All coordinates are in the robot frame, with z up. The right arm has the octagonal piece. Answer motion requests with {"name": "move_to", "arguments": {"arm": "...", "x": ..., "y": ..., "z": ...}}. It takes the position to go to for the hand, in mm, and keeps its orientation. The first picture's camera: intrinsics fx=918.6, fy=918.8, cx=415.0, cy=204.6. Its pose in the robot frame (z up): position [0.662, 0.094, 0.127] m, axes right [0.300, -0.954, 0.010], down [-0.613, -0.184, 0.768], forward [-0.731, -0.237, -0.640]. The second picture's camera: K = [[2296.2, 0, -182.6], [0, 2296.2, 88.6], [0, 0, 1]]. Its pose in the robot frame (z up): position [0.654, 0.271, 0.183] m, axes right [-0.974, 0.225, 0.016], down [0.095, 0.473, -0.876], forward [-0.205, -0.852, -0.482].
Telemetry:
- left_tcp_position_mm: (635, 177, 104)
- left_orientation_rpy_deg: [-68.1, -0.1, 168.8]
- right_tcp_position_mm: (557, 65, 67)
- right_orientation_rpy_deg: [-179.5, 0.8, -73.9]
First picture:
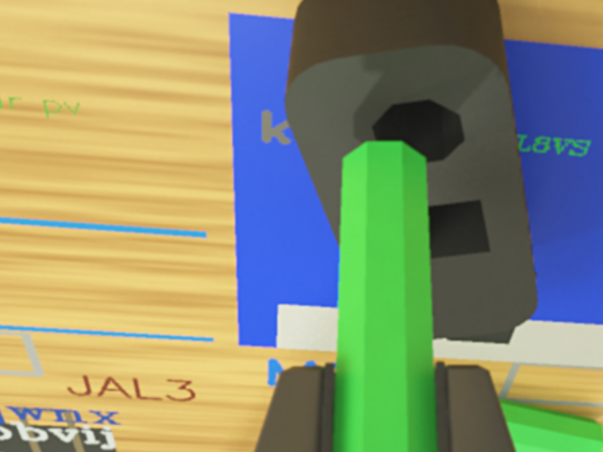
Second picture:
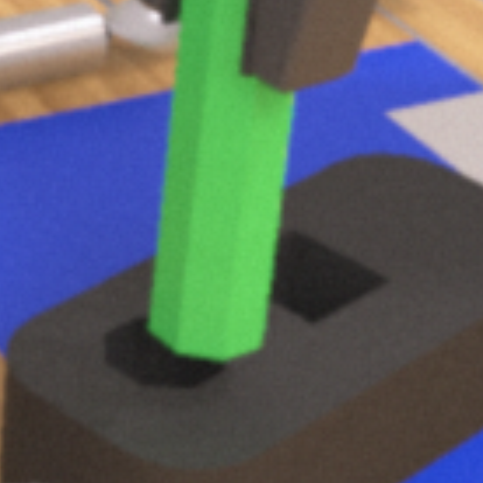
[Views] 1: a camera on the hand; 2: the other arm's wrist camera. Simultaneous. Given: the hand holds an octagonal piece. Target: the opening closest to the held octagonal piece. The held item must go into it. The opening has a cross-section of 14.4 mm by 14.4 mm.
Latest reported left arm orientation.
[-68.1, -0.1, 168.8]
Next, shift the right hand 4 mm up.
{"name": "move_to", "arguments": {"arm": "right", "x": 557, "y": 65, "z": 71}}
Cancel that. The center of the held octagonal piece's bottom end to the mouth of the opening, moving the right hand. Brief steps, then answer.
Now at (557, 65, 67)
Move by (3, -5, -7)
x: 557 + 3 = 560
y: 65 - 5 = 60
z: 67 - 7 = 60
Answer: {"name": "move_to", "arguments": {"arm": "right", "x": 560, "y": 60, "z": 60}}
